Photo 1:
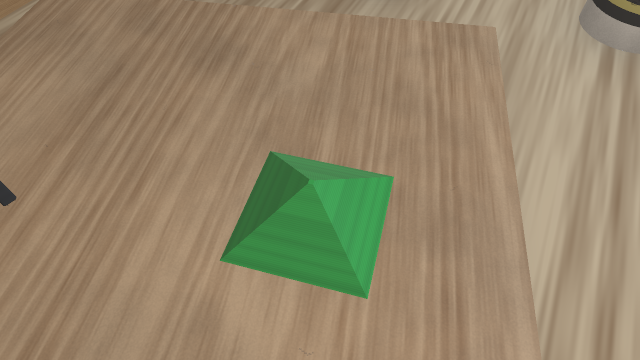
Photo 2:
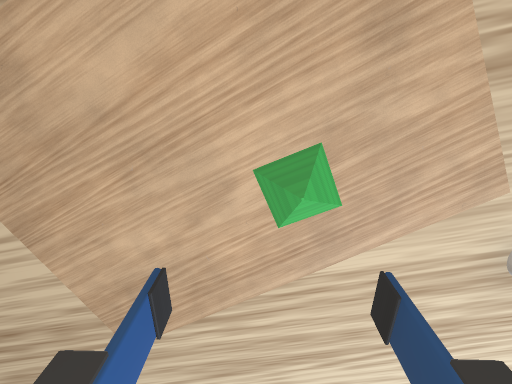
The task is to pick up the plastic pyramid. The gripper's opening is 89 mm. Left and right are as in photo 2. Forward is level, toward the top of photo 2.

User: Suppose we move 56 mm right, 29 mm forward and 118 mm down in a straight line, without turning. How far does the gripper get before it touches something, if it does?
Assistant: About 114 mm
